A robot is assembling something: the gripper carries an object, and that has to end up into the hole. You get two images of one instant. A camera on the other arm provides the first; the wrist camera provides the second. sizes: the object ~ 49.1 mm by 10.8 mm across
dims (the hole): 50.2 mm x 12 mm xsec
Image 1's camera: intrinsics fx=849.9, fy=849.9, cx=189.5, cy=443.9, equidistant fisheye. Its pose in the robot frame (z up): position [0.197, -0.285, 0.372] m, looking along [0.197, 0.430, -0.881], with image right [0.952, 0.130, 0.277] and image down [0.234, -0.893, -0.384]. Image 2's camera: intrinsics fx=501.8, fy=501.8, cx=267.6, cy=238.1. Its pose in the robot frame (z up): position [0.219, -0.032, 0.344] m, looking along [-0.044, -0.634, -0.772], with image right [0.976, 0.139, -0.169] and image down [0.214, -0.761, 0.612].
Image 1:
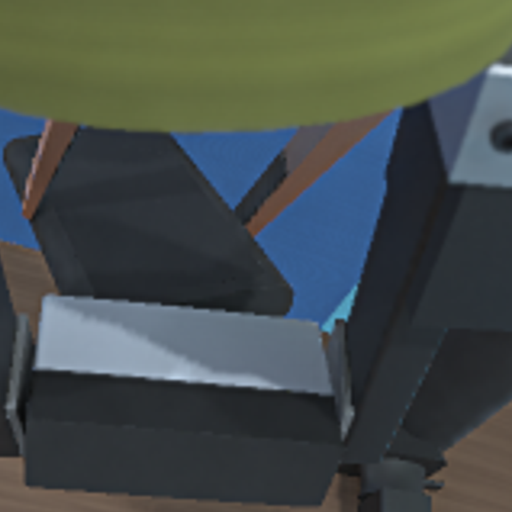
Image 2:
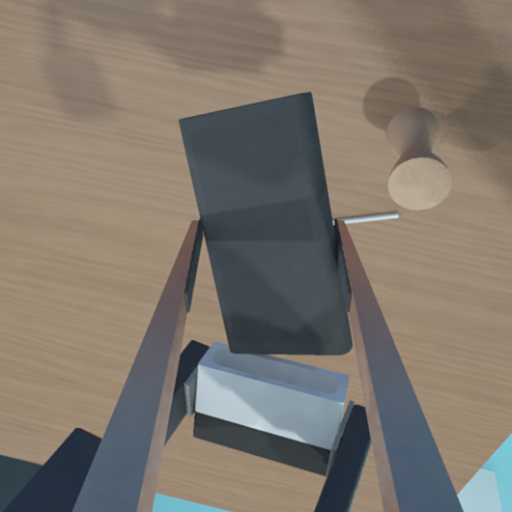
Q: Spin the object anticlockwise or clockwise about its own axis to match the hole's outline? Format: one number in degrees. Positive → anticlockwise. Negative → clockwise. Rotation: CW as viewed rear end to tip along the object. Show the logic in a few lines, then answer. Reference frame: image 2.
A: Across its tip, its midline runs from [233, 347] to [350, 349]
Matched to the hole, that would run from [230, 351] to [352, 345]
So it's rolled about 7° clockwise
Answer: +7
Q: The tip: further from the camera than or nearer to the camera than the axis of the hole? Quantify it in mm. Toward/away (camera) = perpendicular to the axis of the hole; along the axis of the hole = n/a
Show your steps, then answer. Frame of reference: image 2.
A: Image 2: tip at [289, 348], hole at [274, 370]
Image 1: tip at [193, 321], hole at [177, 341]
Let g be the gap along the axis, d the offset away from image 2's camera, and s the offset to the right in image 2
s ≈ 4.3 mm
In image 2 it looks 8.6 mm out along the axis: 0.82 g + 0.57 d - 0.01 s = 8.6
In image 1 it looks 4.2 mm out along the axis: 0.65 g - 0.72 d - 0.25 s = 4.2
Solving: g = 9.6 mm, d = 1.3 mm
Answer: Further, 1.3 mm
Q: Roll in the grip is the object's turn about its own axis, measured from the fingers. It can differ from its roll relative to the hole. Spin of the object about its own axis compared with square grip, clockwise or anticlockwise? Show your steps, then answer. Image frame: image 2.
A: Across its tip, its midline runs from [233, 347] to [350, 349]
Square in the fingers, that would run from [227, 359] to [351, 337]
So it's rolled about 23° clockwise
Answer: Clockwise
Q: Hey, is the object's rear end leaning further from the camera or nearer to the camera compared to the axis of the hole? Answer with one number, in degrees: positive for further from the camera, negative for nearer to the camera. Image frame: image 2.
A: +5
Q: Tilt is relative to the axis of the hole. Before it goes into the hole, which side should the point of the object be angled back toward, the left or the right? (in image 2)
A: It should be angled back toward the left.
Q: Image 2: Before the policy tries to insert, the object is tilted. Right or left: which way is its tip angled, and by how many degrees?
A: Right, 18 degrees
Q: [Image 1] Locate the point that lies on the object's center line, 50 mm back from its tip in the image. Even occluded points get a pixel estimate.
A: [124, 207]
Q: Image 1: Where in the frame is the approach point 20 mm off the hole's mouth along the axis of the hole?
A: [175, 283]
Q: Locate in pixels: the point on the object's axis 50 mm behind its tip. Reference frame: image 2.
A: [264, 221]
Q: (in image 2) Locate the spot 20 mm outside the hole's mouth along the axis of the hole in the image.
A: [281, 324]
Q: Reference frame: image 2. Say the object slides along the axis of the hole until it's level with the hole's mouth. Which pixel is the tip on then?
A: [285, 369]
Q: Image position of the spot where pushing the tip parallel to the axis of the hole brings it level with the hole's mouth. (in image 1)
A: [195, 350]
